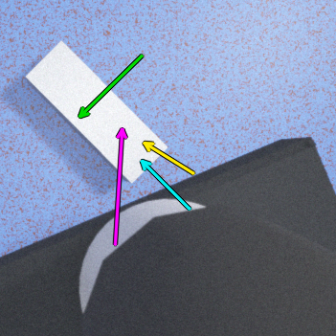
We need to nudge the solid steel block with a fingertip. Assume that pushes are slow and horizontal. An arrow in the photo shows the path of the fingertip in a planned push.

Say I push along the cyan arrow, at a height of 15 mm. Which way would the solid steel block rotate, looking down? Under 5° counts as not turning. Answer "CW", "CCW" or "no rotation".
no rotation
